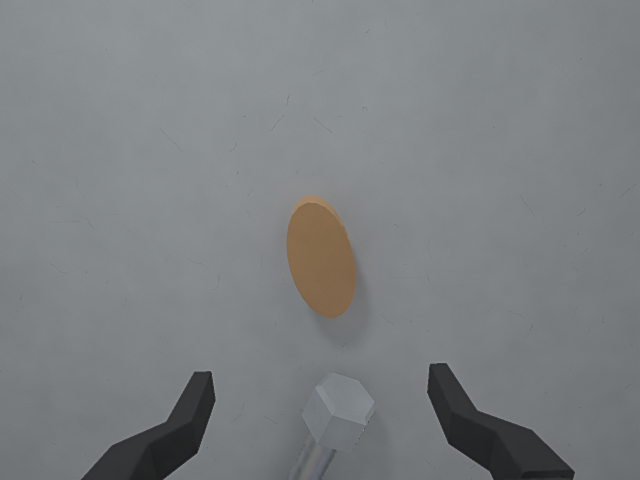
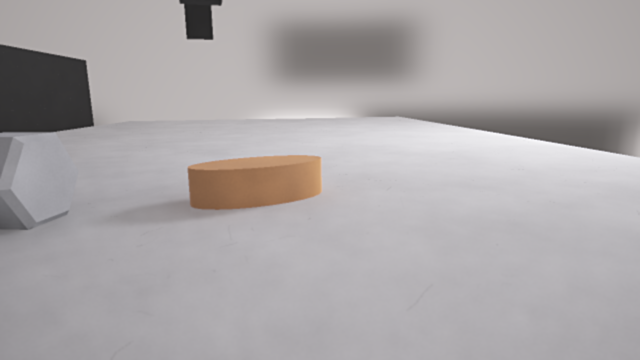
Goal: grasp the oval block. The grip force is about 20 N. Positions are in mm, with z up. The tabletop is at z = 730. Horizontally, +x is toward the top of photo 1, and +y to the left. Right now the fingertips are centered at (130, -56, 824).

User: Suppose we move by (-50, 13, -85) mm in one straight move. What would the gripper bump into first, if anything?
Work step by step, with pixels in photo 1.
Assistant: Path of the gripper's tip: (321, 382) to (299, 356)
Height above the table: 94 mm to 9 mm
Nothing is in the way.
Answer: Nothing
